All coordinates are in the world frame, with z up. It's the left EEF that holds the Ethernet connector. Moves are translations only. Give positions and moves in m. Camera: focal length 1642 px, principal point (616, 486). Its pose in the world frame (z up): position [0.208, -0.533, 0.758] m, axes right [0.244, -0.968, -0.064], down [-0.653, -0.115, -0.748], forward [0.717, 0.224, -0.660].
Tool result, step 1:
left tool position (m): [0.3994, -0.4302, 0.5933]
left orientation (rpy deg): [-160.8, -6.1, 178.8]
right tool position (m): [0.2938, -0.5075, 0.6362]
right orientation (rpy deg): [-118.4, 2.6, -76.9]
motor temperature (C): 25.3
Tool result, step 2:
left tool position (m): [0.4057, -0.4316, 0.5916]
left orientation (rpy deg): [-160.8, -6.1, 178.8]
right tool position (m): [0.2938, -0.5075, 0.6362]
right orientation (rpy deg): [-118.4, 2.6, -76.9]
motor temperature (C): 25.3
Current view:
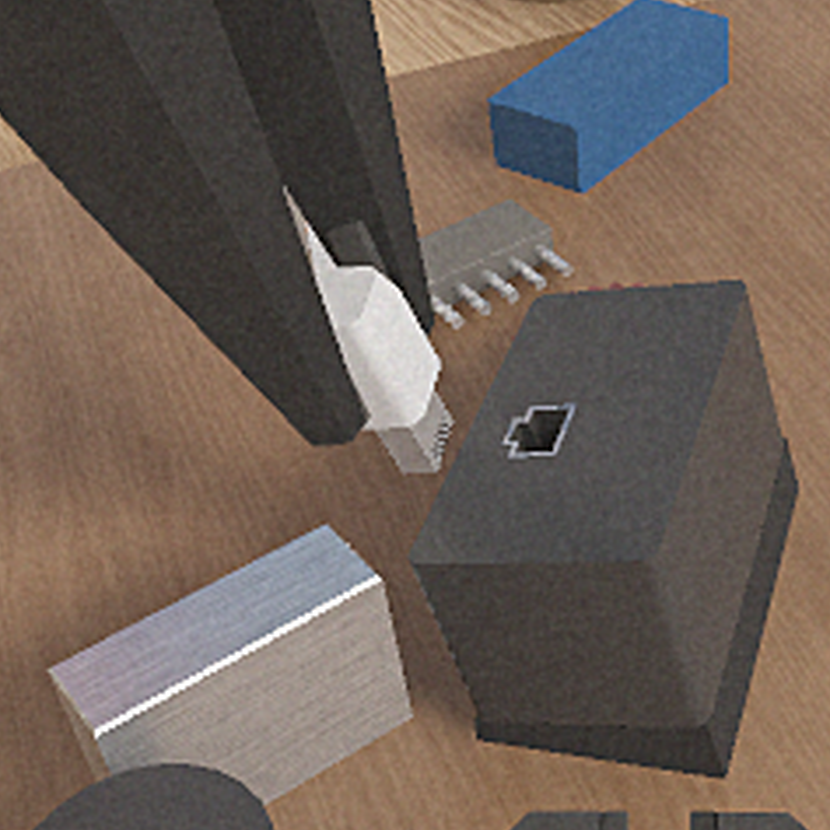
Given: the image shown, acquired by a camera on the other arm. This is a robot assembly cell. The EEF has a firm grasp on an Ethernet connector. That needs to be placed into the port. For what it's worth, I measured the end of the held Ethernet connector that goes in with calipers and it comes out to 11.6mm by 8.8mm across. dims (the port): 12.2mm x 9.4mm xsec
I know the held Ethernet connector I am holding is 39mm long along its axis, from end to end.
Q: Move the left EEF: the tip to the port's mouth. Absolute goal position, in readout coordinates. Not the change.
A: [0.4123, -0.4509, 0.5928]

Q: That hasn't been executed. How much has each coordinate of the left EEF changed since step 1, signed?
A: [0.0063, -0.0014, -0.0017]
